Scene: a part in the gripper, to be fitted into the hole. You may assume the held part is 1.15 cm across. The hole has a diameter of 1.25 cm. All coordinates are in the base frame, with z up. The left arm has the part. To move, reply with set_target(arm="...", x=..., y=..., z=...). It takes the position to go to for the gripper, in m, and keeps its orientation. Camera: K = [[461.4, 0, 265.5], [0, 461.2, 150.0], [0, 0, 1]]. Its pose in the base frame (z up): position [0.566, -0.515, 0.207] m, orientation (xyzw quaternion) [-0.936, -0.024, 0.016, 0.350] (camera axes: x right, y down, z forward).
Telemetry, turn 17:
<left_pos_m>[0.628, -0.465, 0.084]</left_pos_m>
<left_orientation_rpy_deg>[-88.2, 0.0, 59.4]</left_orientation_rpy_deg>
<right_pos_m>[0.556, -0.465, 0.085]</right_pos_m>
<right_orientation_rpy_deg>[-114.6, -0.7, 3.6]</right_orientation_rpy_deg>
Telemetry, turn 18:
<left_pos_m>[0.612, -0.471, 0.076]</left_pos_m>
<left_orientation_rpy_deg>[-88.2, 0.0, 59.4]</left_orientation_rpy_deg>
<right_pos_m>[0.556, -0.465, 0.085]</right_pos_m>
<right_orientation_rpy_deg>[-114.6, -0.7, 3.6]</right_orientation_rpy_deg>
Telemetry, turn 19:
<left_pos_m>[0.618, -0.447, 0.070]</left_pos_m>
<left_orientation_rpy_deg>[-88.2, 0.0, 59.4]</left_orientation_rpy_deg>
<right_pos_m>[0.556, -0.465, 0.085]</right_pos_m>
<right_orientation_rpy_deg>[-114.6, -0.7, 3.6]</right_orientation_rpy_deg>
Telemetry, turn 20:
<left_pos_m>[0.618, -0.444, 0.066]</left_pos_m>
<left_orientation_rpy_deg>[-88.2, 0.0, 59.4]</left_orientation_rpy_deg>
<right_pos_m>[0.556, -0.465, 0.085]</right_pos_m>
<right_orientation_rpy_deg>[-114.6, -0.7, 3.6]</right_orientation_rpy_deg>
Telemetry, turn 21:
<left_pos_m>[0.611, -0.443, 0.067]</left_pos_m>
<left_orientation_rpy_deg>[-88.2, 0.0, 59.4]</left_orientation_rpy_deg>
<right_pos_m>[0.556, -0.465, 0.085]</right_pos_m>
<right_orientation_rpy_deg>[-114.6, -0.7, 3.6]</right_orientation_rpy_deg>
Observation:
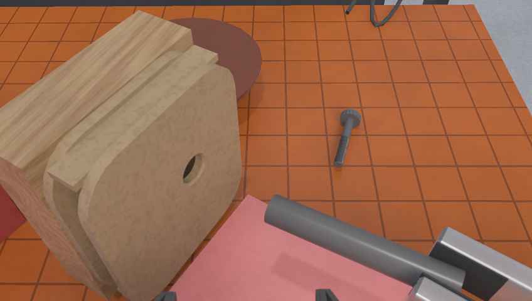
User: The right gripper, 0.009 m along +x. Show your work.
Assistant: Now at [0.556, -0.465, 0.085]
Move by [0.009, 0.000, 0.000]
x: 0.556 + 0.009 = 0.565
y: -0.465 + 0.000 = -0.465
z: 0.085 + 0.000 = 0.085
So: set_target(arm="right", x=0.565, y=-0.465, z=0.085)
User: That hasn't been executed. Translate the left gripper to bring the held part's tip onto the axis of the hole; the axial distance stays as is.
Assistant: set_target(arm="left", x=0.611, y=-0.443, z=0.067)
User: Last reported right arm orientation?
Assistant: [-114.6, -0.7, 3.6]
